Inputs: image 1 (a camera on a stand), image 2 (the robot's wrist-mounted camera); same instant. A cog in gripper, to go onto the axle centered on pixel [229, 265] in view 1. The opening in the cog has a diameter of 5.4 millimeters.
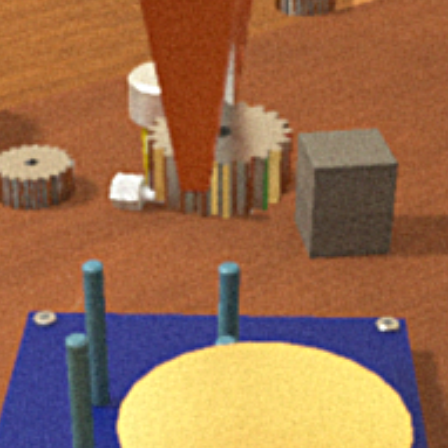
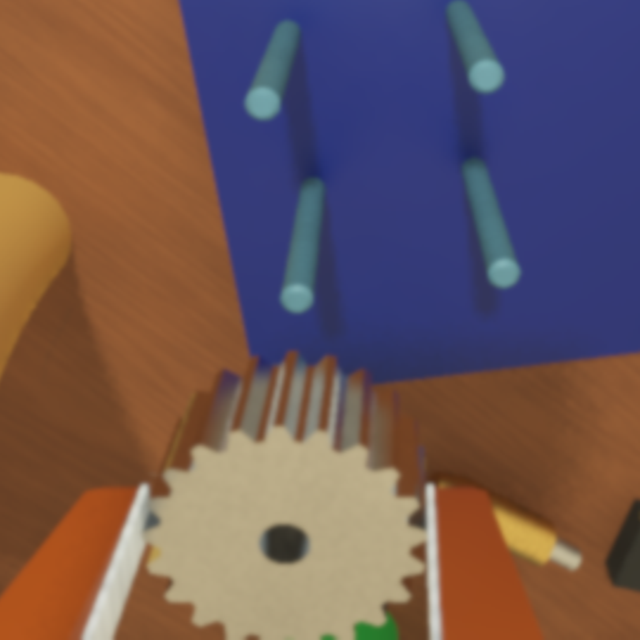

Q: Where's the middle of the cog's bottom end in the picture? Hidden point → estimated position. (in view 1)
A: [219, 183]
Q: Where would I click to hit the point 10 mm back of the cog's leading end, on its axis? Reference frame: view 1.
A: [219, 139]
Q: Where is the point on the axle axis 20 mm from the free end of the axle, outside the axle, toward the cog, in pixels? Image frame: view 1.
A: [230, 191]
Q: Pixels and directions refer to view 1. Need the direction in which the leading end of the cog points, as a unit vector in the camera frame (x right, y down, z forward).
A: [0.03, 0.81, 0.59]
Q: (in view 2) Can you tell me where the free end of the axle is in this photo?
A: [504, 276]
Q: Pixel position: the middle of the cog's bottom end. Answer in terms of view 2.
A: [298, 459]
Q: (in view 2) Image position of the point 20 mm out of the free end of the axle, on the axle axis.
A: [527, 354]
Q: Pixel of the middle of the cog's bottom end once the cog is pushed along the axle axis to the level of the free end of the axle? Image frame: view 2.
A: [317, 287]
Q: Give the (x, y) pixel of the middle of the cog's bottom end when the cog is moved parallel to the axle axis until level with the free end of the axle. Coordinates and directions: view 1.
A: [217, 331]
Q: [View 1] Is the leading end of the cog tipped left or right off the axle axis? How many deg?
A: Right, 0.3 deg
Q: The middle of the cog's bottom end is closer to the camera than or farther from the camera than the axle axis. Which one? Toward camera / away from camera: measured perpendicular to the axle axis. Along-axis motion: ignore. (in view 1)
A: Closer
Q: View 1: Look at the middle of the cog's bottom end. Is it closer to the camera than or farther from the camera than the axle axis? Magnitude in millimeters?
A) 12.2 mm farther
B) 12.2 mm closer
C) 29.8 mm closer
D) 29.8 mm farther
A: C
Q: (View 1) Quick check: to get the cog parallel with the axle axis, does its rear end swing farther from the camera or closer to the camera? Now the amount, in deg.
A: Farther, 2.2 deg
